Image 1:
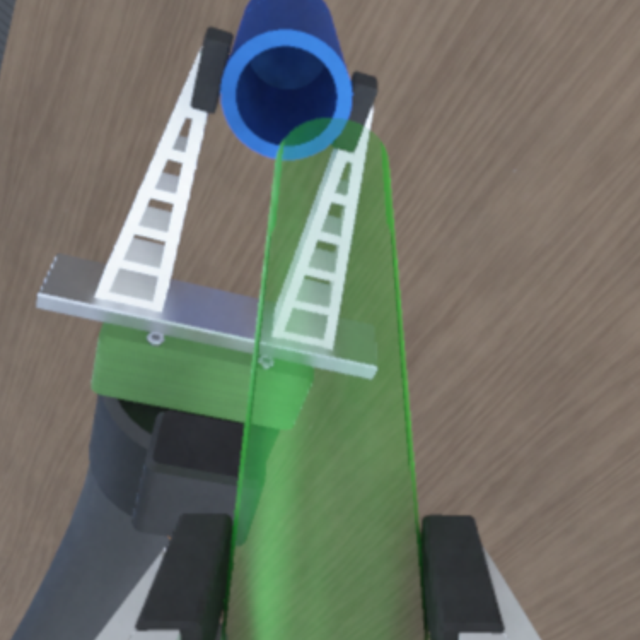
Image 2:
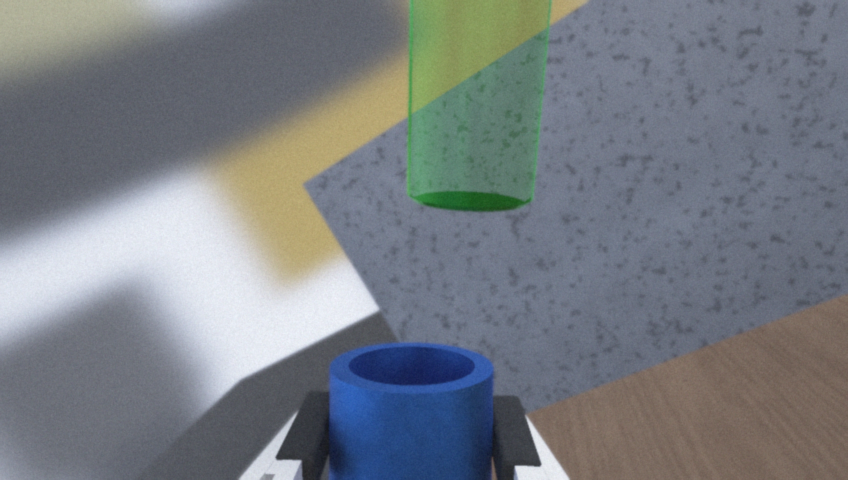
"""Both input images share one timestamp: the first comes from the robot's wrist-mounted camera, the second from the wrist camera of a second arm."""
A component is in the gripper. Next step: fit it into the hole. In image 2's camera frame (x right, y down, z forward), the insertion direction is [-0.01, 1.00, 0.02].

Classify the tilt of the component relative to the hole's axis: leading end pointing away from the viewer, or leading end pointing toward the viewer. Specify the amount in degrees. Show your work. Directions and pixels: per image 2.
If it were straight, the component would be seen about 94° from end-on
It's seen about 80° from end-on
Its tail end leans 94 - 80 = 14° toward the viewer, so its leading end points away from the viewer
=> Away, 14 deg
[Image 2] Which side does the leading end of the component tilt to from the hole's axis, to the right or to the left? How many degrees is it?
Left, 1 deg
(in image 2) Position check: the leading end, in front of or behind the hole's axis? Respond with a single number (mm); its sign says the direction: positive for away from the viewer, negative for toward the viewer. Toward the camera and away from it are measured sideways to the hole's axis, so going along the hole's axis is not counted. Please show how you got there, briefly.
Image 2: leading end at (469, 200), hole at (412, 363)
Image 1: leading end at (332, 164), hole at (286, 97)
Let g be the gap along the axis, d the offset away from image 2's camera, and s the offset to the right in image 2
s ≈ 10.2 mm
In image 2 it looks 28.7 mm out along the axis: 0.96 g + 0.29 d - 0.02 s = 28.7
In image 1 it looks 12.7 mm out along the axis: 0.27 g - 0.93 d + 0.26 s = 12.7
Solving: g = 30.7 mm, d = -1.9 mm
=> -1.9
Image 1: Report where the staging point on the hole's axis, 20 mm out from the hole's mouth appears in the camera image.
(286, 123)
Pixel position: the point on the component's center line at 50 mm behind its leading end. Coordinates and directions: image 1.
(329, 355)
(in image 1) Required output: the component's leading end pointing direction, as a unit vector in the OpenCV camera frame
[-0.01, -0.67, 0.74]
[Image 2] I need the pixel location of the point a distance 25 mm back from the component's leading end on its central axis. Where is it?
(476, 52)
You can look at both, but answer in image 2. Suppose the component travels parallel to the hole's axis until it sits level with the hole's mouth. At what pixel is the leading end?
(466, 367)
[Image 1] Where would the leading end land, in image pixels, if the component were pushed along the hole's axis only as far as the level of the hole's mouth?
(325, 118)
